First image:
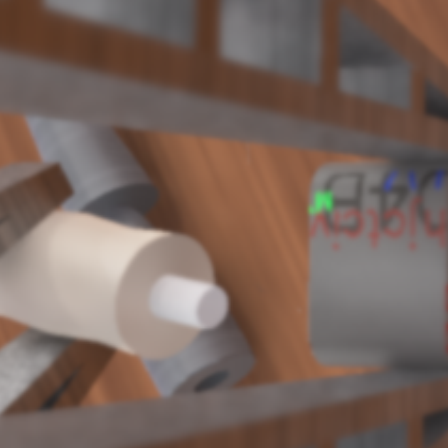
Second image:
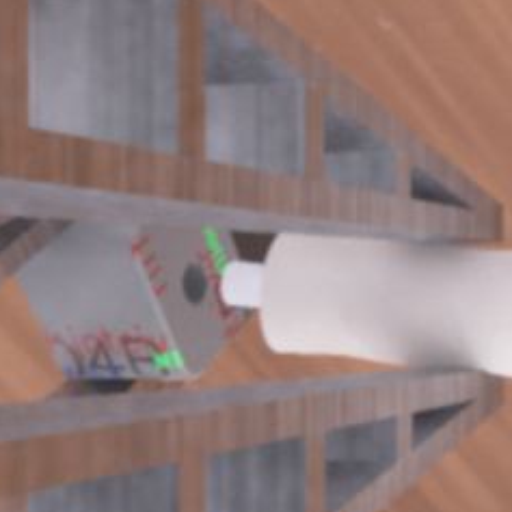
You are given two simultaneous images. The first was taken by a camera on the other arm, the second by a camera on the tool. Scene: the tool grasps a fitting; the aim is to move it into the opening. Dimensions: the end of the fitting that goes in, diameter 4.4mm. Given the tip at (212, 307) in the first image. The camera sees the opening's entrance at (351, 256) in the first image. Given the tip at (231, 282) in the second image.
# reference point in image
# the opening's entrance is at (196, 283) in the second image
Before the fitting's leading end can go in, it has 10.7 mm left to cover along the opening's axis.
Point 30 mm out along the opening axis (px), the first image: (124, 256)
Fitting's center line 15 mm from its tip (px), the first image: (104, 281)
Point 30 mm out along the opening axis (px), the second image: (443, 279)
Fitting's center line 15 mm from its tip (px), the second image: (369, 297)
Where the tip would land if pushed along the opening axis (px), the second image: (141, 284)
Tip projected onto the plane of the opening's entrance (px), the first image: (300, 309)

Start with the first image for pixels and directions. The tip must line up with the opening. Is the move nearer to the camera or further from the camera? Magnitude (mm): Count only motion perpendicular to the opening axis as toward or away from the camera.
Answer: 8.1 mm further

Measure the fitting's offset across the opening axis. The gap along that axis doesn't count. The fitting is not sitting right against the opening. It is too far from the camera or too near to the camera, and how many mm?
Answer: Too near to the camera, by 8.1 mm.

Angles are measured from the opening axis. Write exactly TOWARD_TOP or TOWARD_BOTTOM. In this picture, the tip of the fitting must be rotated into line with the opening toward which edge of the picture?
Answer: TOWARD_TOP

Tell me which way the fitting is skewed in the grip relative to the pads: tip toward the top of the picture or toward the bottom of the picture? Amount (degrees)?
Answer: 6° down

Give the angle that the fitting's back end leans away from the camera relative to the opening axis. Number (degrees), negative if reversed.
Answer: 3

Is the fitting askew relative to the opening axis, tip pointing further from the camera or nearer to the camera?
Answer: Nearer
